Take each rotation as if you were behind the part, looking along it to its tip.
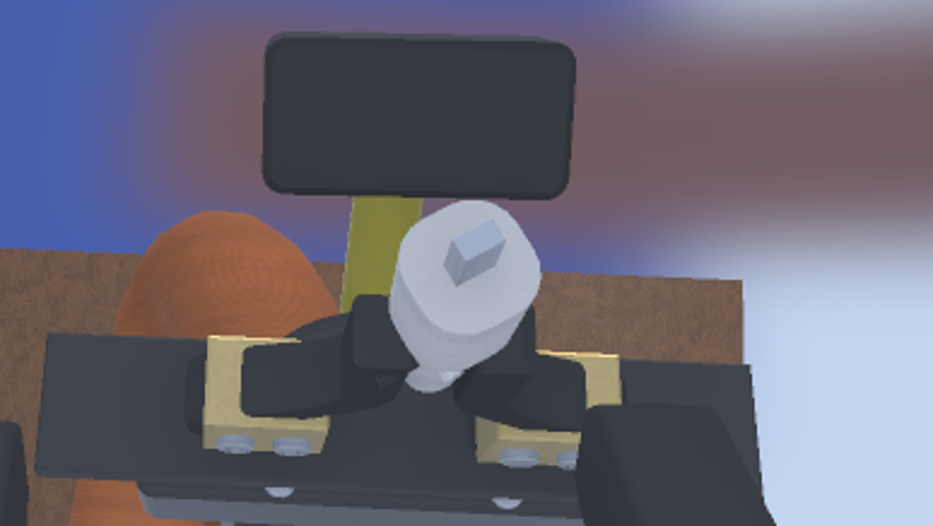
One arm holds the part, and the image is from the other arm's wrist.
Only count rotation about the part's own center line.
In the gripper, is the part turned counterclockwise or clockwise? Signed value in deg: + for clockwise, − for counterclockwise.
30

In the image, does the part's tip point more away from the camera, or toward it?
Toward

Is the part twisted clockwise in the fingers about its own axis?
Yes
